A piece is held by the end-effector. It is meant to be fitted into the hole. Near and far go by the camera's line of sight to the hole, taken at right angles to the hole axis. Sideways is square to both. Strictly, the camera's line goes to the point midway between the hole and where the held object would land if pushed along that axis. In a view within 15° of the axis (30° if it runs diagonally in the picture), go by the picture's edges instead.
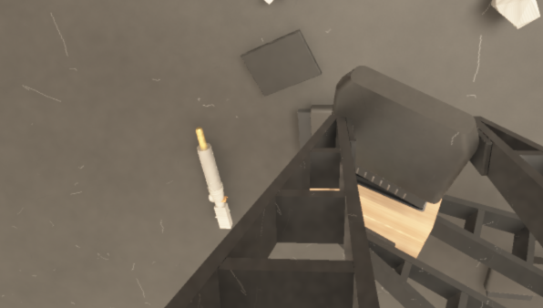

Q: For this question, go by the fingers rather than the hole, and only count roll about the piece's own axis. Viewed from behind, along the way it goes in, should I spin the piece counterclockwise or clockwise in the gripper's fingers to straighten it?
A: counterclockwise

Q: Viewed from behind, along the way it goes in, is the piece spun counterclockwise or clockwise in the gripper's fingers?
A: clockwise

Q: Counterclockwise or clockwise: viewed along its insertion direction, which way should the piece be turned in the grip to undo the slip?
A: It should be turned counterclockwise in the grip.

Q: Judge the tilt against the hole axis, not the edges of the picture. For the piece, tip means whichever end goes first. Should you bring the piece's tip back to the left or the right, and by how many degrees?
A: The right, 2°

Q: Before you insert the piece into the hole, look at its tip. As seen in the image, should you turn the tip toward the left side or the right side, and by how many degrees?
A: The right side, 2 degrees

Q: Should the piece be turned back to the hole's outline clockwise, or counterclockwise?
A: counterclockwise

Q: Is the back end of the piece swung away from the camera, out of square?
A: No

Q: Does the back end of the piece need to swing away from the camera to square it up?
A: Yes

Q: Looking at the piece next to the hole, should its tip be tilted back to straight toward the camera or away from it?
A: Its tip should be tilted back toward the camera.
